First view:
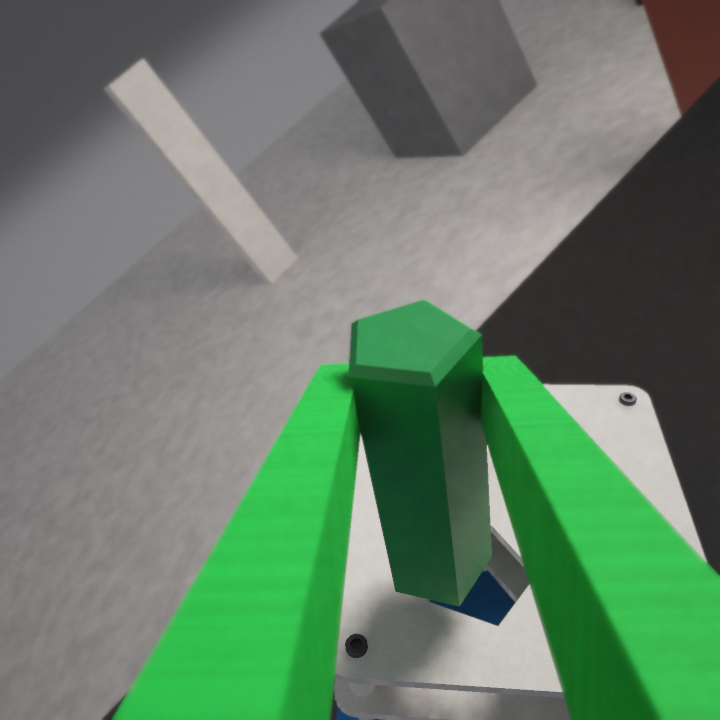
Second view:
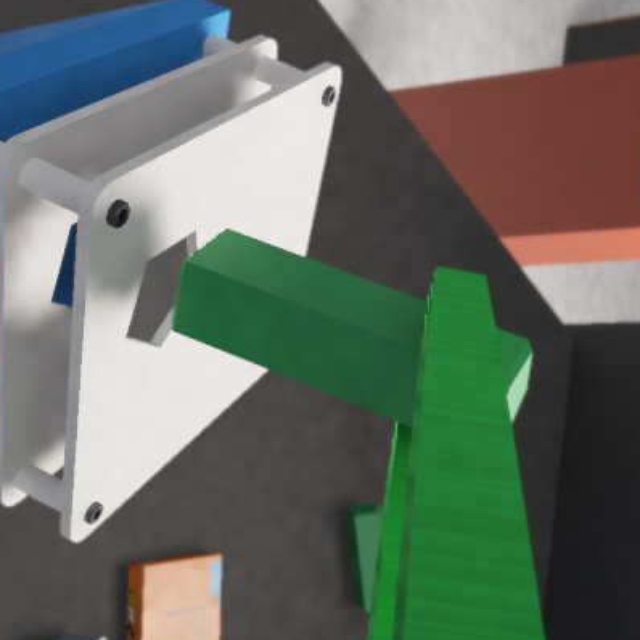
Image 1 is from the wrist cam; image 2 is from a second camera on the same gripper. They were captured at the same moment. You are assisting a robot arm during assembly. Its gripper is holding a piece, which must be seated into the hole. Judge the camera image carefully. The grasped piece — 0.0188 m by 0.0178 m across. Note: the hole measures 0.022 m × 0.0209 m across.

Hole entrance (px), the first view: (476, 571)
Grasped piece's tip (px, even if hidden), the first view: (438, 563)
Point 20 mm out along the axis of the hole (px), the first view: (480, 508)
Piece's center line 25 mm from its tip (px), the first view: (426, 475)
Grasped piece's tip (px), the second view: (200, 284)
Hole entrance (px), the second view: (166, 292)
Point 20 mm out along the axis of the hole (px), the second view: (270, 341)
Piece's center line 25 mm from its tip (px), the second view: (339, 338)
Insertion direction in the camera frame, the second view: [-0.89, -0.41, 0.17]
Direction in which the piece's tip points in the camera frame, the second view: [-0.91, -0.35, 0.22]
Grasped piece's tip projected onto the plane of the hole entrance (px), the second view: (157, 264)
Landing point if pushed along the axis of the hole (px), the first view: (438, 587)
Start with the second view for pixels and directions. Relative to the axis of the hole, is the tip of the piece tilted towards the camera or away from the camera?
Away
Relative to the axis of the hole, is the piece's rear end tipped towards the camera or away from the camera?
Towards
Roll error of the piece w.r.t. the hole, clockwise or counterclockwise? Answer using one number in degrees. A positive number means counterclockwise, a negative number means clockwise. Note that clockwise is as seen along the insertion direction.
5
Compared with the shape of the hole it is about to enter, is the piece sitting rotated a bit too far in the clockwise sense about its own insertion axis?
No
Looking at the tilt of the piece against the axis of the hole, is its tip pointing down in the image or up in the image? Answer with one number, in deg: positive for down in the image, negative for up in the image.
3
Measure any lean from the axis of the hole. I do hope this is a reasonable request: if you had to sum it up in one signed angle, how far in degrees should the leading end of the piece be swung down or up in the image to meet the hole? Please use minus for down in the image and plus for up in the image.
+3°
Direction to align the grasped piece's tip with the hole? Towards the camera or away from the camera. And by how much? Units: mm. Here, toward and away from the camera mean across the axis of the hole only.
7.4 mm away
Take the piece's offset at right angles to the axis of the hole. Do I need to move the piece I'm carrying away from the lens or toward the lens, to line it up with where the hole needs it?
I need to move it away from the lens.
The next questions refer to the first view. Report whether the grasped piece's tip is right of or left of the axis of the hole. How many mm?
7.2 mm left
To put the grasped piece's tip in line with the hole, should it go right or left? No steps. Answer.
Right
